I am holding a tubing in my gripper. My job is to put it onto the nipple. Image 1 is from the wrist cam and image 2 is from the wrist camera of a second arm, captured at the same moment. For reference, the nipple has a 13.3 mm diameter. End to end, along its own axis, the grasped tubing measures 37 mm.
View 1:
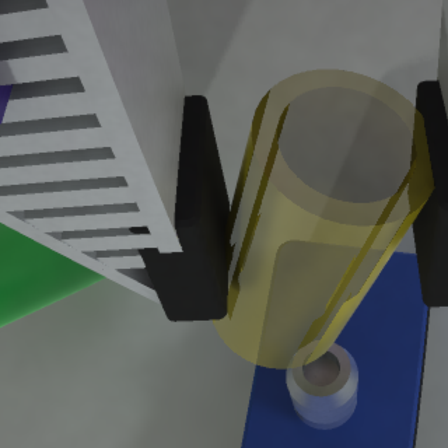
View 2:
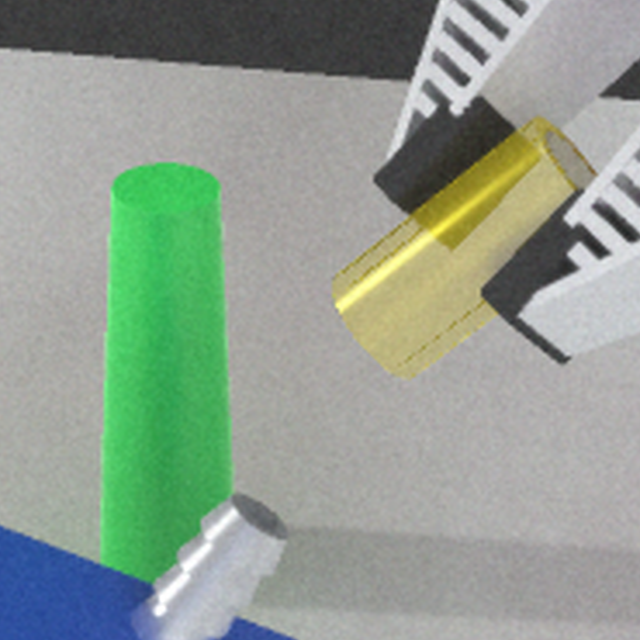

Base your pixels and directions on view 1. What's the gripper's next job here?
Tilt the tubing's back end 16° left and 3° toward the camera, pivoting on its leading end. Shift the tubing 5 mm right and 1 mm toward the camera. Then slide it straight on.
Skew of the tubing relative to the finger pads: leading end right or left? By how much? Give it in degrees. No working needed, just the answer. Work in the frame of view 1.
Left, 15°
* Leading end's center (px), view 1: [276, 305]
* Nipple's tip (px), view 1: [321, 368]
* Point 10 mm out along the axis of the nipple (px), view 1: [319, 352]
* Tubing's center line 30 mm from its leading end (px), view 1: [330, 183]
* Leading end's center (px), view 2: [373, 327]
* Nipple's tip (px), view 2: [260, 516]
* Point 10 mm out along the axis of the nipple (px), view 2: [299, 464]
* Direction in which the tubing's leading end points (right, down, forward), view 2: [-0.73, 0.56, 0.39]
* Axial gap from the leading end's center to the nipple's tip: 32 mm
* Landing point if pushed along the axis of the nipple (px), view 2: [247, 495]
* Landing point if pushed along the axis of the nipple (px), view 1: [292, 366]
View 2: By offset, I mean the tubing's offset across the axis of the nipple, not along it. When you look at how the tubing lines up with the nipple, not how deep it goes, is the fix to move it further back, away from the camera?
No
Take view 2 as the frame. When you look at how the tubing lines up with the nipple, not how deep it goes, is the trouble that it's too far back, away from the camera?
Yes
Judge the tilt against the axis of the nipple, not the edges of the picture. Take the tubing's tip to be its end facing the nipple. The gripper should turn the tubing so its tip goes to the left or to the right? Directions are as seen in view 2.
So the tip goes to the right.
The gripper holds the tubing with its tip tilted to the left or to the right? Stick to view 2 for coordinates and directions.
The tip is tilted to the left.
